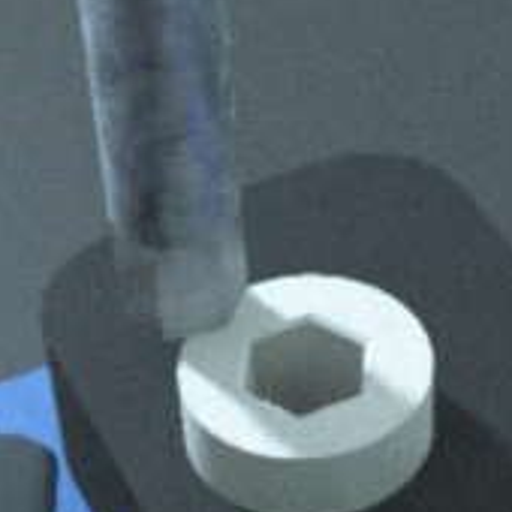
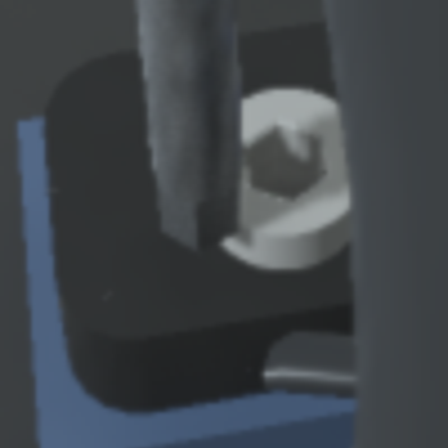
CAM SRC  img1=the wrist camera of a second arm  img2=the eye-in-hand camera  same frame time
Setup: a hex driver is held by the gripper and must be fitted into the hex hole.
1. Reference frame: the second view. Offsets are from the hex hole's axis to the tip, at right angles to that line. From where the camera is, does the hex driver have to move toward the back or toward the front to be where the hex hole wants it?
back

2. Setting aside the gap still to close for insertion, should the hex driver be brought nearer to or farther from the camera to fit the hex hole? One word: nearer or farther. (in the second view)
farther

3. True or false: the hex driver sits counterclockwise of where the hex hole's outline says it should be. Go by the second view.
False.

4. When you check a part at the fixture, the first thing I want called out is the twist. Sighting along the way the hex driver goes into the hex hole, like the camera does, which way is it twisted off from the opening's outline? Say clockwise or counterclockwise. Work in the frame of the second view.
clockwise

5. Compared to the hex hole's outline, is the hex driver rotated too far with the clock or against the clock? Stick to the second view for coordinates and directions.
with

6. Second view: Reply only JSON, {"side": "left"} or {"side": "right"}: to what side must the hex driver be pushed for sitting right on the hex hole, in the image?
{"side": "right"}
